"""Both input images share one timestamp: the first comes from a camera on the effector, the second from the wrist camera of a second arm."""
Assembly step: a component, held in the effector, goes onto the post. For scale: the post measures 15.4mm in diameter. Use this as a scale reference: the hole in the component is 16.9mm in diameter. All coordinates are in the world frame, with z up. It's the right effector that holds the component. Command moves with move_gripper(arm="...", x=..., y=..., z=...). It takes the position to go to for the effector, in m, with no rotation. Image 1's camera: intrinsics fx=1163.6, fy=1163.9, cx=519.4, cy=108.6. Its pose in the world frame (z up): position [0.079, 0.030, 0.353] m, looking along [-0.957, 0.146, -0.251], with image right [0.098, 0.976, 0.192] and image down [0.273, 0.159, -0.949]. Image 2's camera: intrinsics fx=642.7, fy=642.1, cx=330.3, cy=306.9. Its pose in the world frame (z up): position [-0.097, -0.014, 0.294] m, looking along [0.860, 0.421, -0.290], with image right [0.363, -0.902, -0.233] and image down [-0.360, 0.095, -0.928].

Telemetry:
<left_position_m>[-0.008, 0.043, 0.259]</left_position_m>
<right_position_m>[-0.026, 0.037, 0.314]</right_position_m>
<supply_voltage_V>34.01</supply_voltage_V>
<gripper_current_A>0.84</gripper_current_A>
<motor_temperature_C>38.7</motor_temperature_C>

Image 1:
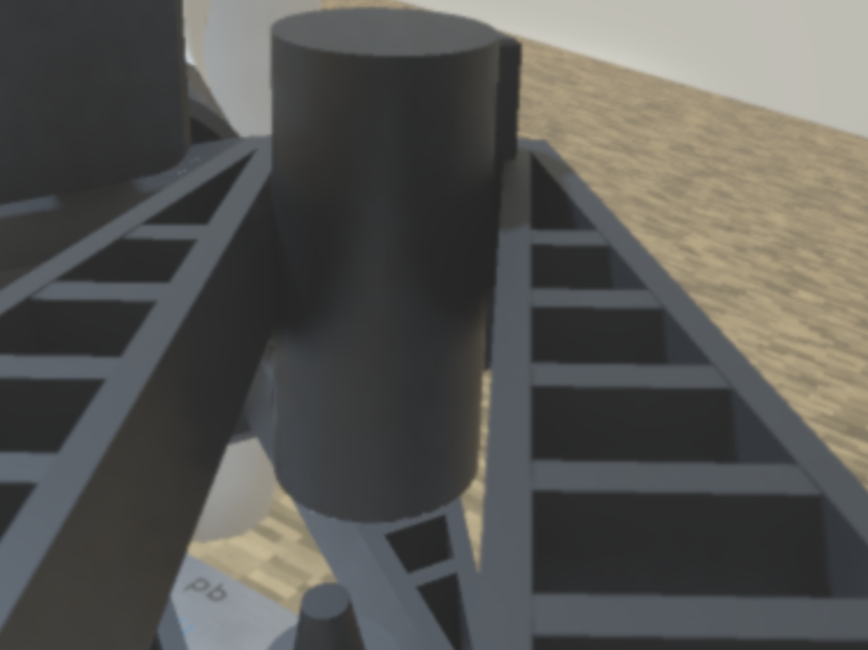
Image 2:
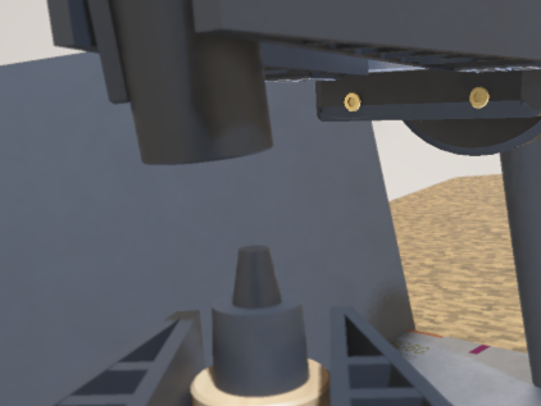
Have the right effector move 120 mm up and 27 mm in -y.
move_gripper(arm="right", x=-0.026, y=0.010, z=0.434)

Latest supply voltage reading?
34.01 V
